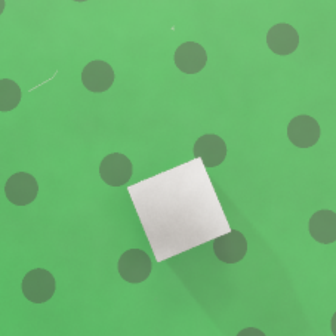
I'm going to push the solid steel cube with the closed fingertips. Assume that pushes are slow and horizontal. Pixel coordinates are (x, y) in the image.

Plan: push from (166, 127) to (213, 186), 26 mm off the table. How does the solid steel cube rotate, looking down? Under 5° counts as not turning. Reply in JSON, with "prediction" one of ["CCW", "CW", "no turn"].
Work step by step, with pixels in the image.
In the image, it goes mostly down.
The center of mass is at (178, 207).
The push's line passes right of the center of mass.
Pushing down, right of the center of mass, turns it clockwise.
Answer: {"prediction": "CW"}
